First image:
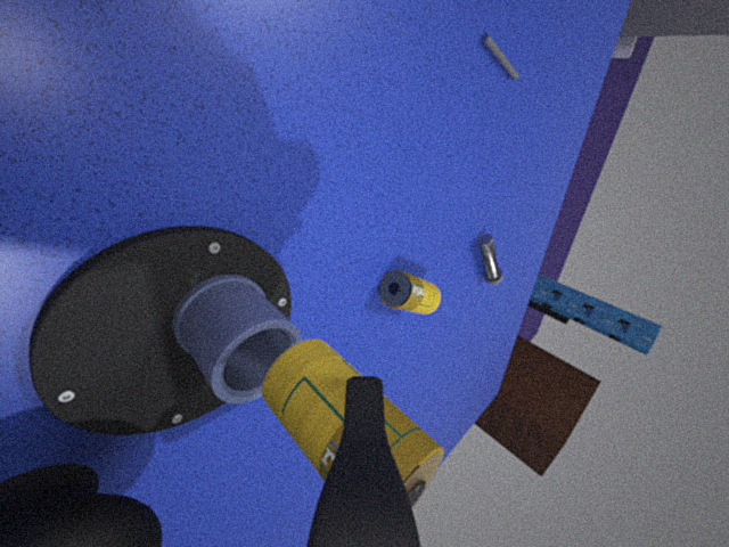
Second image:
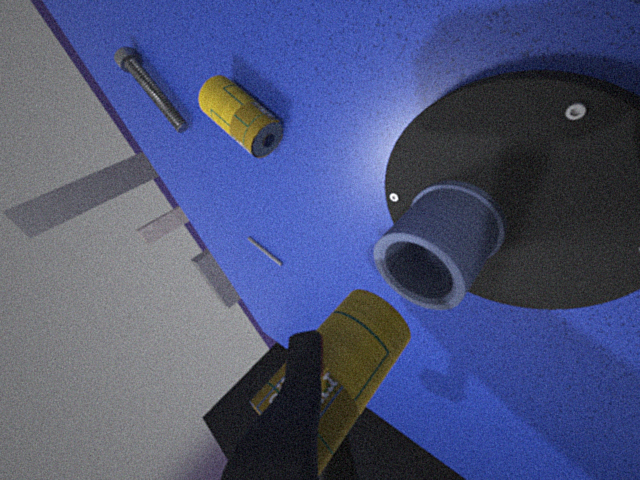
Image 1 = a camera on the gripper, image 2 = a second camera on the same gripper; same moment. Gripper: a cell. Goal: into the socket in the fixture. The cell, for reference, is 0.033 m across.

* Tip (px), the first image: [298, 372]
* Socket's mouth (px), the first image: [261, 362]
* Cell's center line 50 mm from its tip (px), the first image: [384, 466]
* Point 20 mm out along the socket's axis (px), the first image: [284, 390]
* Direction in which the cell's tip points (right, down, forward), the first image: [-0.68, -0.42, 0.60]
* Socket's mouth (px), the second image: [414, 273]
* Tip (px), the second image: [378, 316]
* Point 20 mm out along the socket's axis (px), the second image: [390, 302]
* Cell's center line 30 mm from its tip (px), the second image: [336, 368]
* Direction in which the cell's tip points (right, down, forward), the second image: [0.66, -0.57, 0.49]
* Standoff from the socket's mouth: 23.1 mm
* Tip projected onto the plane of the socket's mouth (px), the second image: [404, 283]
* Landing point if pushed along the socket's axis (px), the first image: [270, 341]
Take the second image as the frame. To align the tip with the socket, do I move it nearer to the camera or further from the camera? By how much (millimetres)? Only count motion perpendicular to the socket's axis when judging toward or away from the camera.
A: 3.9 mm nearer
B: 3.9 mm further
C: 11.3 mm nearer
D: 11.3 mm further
C
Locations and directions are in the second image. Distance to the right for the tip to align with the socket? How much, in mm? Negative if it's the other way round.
+0.5
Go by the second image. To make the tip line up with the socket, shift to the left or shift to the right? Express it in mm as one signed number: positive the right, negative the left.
+0.5
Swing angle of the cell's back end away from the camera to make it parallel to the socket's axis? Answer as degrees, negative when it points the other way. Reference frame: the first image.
0
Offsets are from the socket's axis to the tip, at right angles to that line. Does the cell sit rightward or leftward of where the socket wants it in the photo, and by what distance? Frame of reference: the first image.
Rightward, 8.6 mm
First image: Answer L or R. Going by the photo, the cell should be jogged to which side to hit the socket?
L
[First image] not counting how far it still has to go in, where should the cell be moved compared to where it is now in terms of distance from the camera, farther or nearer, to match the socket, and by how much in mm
farther, 7.4 mm
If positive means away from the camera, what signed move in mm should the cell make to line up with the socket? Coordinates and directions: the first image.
+7.4 mm
